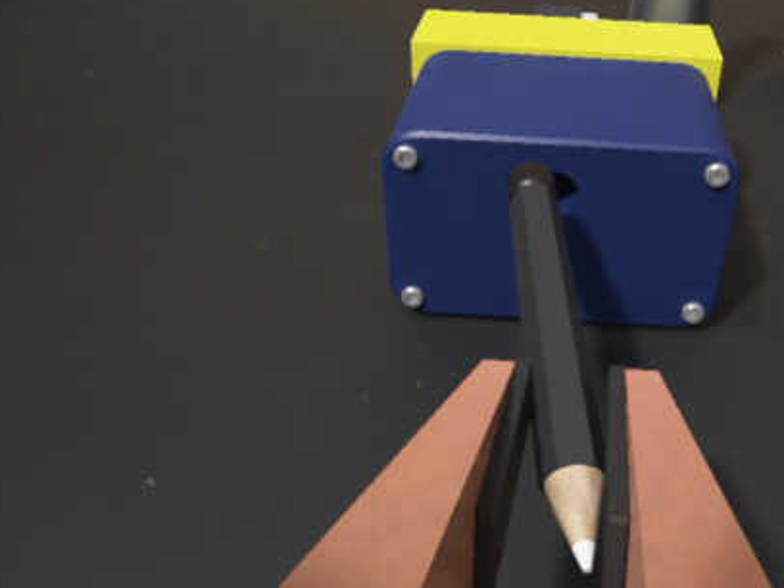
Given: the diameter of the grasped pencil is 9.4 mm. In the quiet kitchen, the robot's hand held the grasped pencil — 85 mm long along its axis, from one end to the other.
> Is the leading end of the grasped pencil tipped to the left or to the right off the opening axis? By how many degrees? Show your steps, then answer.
Leading end at (530, 179)
50 mm back along its center line: (556, 356)
If it were straight, that would be at (512, 343)
The difference has a component of 44.2 px to the right
At about 6.79 px/mm, that's 44.2 / 6.79 = 6.5 mm
Its back end leans asin(6.5 / 50) = 7° that way, so its leading end points to the left
Final answer: left, 7°

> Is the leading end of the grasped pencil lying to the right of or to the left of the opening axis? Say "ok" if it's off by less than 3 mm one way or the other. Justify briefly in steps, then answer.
Leading end at (530, 179), opening at (552, 193)
Gap along the axis ≈ 10.5 mm
Pushed straight in, it lands at (532, 155)
Its miss has a component of 23.1 px to the left
Scale that way ≈ 4.77 px/mm
Offset = 23.1 / 4.77 = 4.8 mm
Final answer: left

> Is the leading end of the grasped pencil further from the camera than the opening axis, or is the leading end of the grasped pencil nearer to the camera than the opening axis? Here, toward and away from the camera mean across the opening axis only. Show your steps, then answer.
Leading end at (530, 179), opening at (552, 193)
Gap along the axis ≈ 10.5 mm
Pushed straight in, it lands at (532, 155)
Its miss has a component of 37.1 px nearer to the camera
Scale that way ≈ 4.21 px/mm
Offset = 37.1 / 4.21 = 8.8 mm
Final answer: nearer

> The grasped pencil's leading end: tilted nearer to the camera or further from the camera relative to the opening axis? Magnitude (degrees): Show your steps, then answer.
Leading end at (530, 179)
50 mm back along its center line: (556, 356)
If it were straight, that would be at (512, 343)
The difference has a component of 11.9 px further from the camera
At about 5.24 px/mm, that's 11.9 / 5.24 = 2.3 mm
Its back end leans asin(2.3 / 50) = 3° that way, so its leading end points nearer to the camera
Final answer: nearer, 3°

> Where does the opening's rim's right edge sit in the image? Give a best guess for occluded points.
(578, 195)

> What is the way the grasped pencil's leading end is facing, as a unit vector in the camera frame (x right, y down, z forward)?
[-0.09, -0.58, 0.81]

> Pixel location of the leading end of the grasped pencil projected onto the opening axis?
(551, 219)
